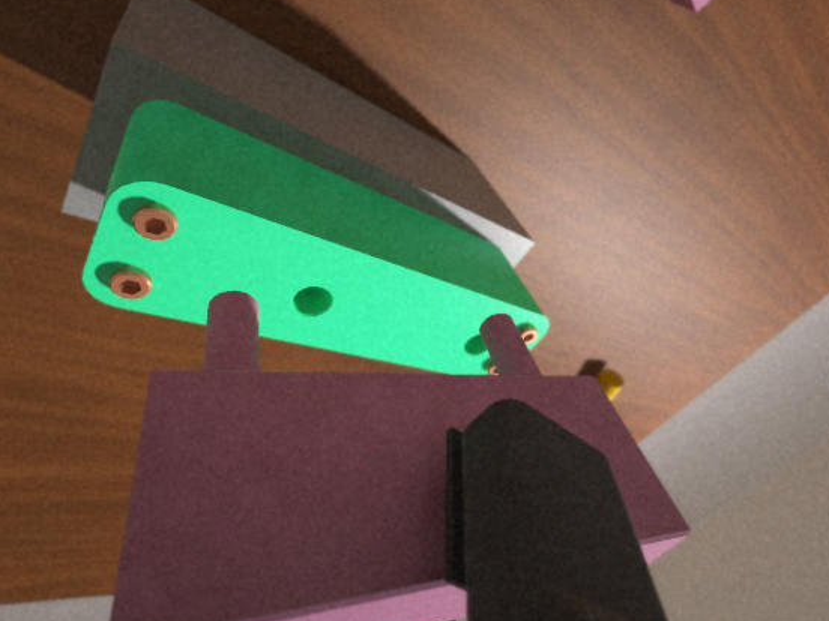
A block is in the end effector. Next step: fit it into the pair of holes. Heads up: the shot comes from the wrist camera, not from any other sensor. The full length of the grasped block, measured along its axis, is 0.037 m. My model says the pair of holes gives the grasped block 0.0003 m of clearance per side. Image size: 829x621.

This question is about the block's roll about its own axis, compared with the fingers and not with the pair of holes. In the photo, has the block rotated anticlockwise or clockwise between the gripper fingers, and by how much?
It has rotated 19° anticlockwise between the fingers.

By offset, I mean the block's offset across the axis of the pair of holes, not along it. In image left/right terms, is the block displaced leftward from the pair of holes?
Yes

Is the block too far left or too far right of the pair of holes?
left

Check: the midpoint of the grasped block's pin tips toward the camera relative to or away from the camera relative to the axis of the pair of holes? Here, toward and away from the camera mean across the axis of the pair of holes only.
Toward

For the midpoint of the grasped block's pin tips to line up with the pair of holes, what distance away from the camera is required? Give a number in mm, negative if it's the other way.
19.6

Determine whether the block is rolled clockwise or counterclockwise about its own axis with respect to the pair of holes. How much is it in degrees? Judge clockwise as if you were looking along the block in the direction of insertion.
Counterclockwise, 14 degrees

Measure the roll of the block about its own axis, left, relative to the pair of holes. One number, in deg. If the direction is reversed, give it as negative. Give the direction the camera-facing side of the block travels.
14

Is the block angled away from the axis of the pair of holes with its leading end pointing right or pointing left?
Right

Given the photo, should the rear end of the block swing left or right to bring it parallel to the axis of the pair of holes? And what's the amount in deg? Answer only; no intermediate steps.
Right, 2 degrees

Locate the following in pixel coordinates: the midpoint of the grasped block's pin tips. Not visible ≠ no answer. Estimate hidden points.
(380, 315)

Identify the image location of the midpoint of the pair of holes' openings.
(405, 326)

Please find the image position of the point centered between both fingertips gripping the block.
(451, 507)

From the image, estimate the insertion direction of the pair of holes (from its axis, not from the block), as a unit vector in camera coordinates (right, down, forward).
[-0.33, -0.66, 0.68]

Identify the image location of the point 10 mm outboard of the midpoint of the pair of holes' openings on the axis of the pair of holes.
(420, 365)

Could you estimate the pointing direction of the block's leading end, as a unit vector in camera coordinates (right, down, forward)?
[-0.29, -0.67, 0.68]

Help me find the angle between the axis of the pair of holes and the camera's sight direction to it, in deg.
48 degrees

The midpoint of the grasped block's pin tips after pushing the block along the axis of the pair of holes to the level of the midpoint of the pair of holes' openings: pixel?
(361, 256)
